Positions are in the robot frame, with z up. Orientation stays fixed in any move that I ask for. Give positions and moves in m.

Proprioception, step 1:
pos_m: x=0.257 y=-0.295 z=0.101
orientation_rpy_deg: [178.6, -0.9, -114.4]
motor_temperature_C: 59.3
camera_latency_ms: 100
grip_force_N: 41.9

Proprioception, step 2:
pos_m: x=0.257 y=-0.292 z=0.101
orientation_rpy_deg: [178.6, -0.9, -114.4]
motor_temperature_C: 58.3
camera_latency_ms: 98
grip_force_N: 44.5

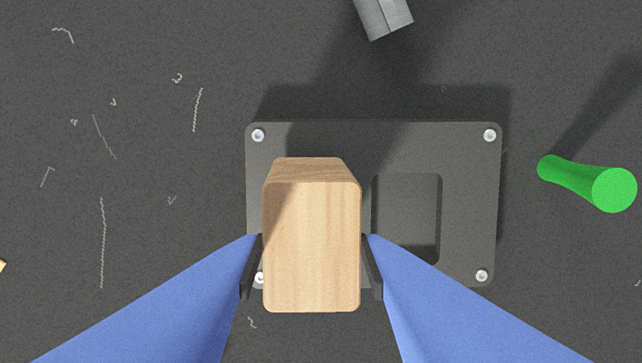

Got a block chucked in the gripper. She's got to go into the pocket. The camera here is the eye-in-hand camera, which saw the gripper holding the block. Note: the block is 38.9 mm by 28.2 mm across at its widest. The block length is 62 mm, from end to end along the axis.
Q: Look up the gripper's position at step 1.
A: x=0.257 y=-0.295 z=0.101
